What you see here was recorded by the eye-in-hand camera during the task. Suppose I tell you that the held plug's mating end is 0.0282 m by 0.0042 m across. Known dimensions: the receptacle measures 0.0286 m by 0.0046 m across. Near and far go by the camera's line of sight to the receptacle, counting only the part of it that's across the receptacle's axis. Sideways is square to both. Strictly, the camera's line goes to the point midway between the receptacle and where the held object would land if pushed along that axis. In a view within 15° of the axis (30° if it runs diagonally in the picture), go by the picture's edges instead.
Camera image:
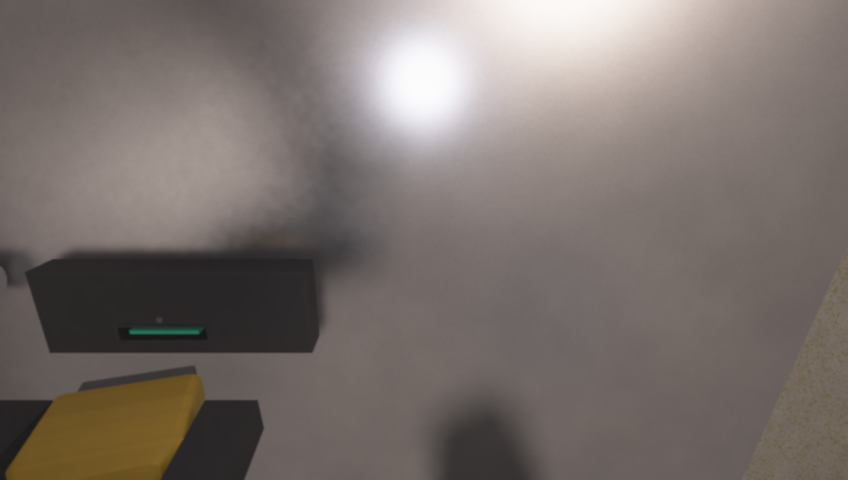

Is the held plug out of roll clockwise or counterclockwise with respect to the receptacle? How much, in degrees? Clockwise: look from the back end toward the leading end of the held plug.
0°
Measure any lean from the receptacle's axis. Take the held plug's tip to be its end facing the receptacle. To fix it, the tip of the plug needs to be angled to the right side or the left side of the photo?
It needs to be angled to the right side.
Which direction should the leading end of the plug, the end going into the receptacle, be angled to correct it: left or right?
right
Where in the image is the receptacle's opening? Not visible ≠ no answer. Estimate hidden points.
[162, 333]
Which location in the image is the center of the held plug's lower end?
[142, 378]
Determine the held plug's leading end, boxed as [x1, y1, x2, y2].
[82, 364, 197, 393]
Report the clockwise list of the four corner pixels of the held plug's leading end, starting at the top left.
[82, 381], [195, 364], [197, 376], [86, 393]
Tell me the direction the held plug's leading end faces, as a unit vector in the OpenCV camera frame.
[-0.27, -0.36, 0.89]
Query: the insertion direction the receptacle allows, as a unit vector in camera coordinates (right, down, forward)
[0.00, -0.32, 0.95]
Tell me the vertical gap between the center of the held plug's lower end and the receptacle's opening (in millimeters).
20
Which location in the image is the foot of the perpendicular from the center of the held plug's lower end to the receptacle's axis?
[123, 371]
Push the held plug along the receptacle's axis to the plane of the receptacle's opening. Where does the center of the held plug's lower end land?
[179, 339]
